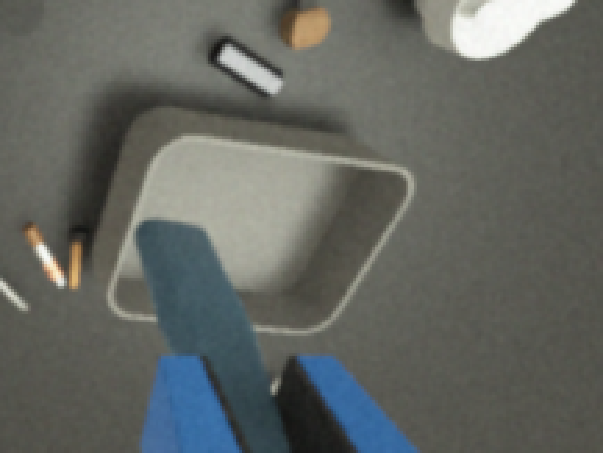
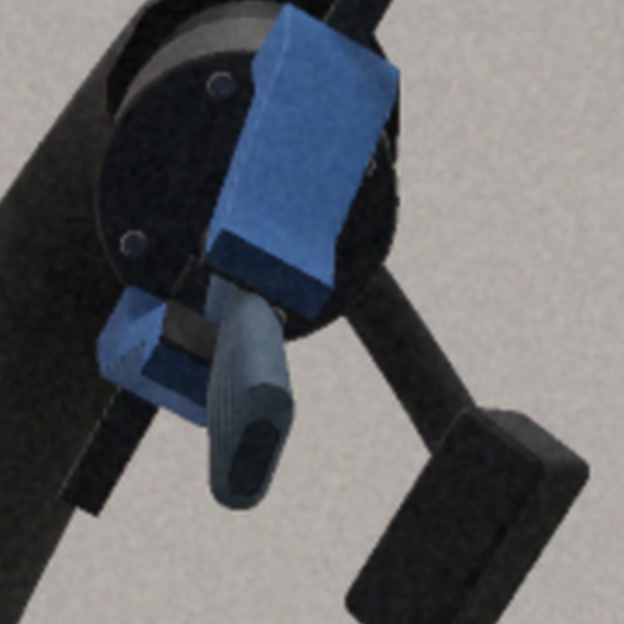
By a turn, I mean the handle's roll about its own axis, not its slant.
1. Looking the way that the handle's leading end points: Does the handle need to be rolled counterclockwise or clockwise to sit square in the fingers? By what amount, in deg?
10° counterclockwise
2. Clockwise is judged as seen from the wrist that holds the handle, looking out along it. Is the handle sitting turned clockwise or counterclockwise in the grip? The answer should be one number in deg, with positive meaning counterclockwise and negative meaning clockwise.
-10
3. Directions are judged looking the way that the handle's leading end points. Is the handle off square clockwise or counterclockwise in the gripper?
clockwise
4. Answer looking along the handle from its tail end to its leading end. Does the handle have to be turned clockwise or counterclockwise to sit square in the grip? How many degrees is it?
10° counterclockwise
